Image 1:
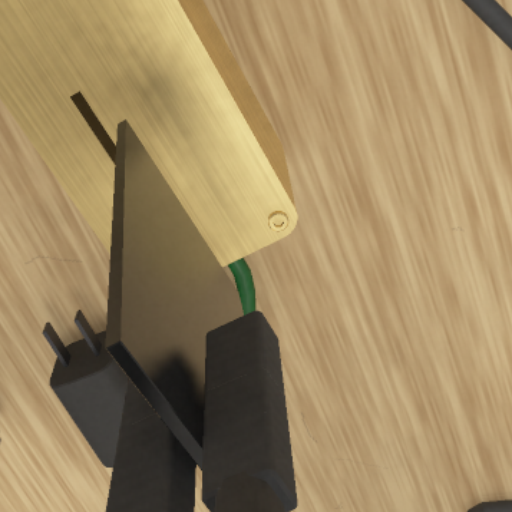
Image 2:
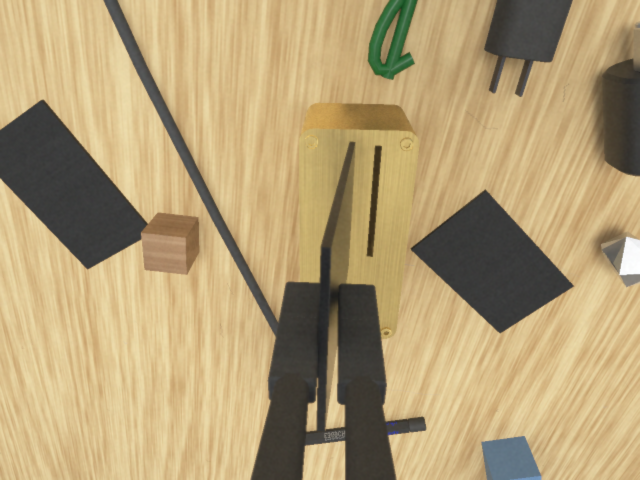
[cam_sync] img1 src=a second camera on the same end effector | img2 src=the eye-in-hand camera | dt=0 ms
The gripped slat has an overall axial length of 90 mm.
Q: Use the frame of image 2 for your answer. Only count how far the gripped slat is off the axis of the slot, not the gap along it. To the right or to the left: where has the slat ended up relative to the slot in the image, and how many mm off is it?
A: To the left, 10.6 mm

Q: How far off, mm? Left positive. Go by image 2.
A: 10.6 mm

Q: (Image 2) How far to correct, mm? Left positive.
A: -10.6 mm

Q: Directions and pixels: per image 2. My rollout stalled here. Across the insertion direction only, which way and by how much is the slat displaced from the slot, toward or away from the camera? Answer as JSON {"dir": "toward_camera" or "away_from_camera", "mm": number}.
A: {"dir": "toward_camera", "mm": 8.7}

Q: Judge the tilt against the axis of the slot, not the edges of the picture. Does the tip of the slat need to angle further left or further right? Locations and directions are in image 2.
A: Further left

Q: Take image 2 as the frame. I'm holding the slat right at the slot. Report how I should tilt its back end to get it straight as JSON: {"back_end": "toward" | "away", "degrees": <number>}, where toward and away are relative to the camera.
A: {"back_end": "away", "degrees": 3}
